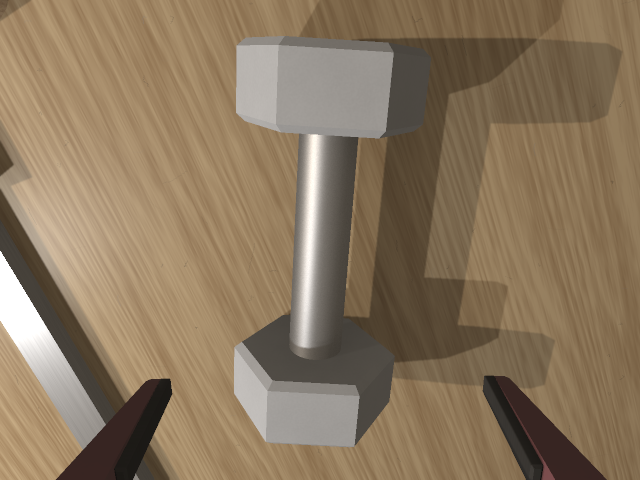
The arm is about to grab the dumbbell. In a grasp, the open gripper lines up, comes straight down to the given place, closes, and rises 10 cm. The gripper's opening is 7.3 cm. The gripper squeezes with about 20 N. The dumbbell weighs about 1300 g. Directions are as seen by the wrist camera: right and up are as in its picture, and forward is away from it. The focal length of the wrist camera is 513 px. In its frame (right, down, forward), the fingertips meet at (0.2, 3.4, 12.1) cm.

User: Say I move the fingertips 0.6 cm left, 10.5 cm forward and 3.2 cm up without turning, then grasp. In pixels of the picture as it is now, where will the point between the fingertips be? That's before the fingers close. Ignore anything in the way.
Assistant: (309, 244)

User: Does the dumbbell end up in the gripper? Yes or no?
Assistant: Yes
